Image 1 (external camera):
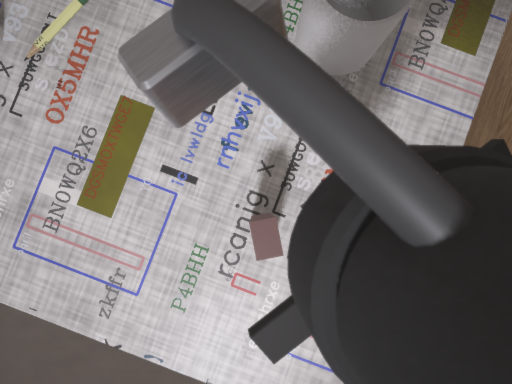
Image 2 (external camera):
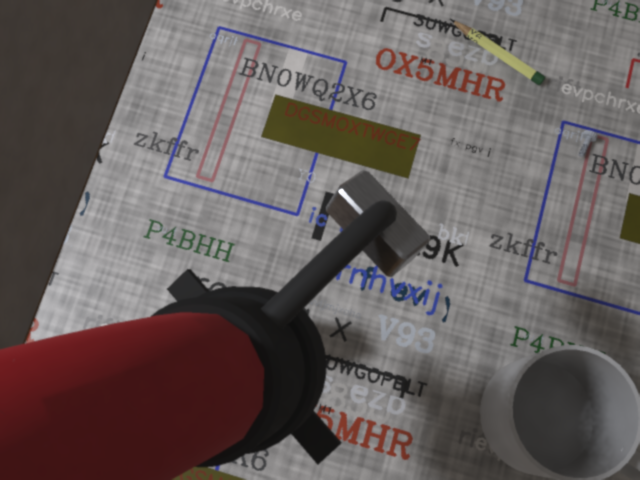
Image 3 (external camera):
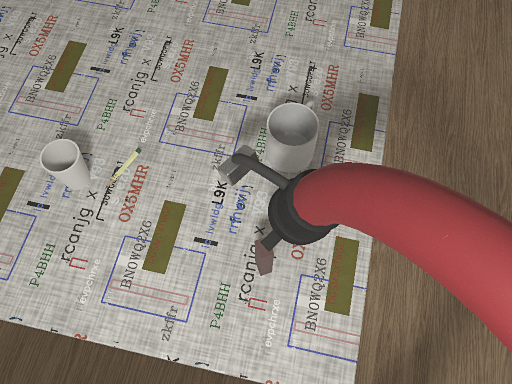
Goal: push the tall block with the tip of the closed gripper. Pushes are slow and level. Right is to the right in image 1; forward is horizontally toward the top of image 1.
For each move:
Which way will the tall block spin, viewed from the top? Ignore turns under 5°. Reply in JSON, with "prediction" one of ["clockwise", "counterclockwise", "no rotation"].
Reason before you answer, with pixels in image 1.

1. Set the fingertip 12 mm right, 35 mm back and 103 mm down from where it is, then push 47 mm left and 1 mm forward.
Center of mass: (264, 231)
Path: (303, 236) to (257, 235)
Looking along the push, its line passes 8 mm left of the center of mass.
Pushing on the left turns it clockwise.
Answer: {"prediction": "clockwise"}
